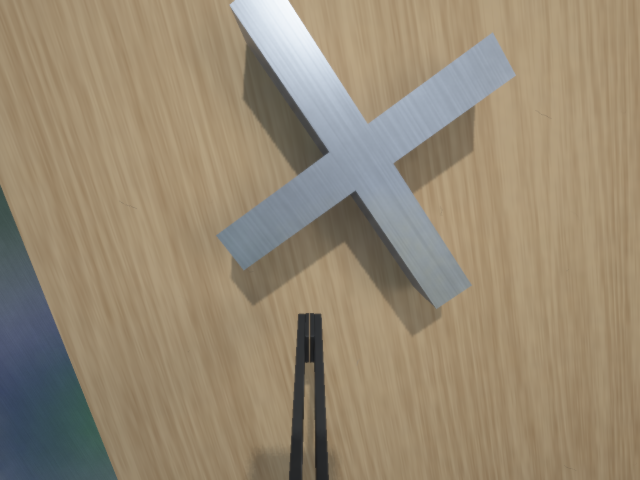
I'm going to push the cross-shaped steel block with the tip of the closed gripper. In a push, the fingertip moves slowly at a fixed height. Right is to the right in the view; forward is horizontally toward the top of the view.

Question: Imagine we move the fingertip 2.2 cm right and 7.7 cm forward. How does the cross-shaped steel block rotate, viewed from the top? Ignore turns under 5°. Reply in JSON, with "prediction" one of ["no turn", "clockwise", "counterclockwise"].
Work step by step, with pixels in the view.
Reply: The push goes from (309, 325) to (362, 150).
In the view, it goes mostly up.
The center of mass is at (356, 161). Projected to the push's height, it's at (359, 158).
The push's line passes through the center of mass.
Pushing up, through the center of mass, slides it with almost no turn.
Answer: {"prediction": "no turn"}
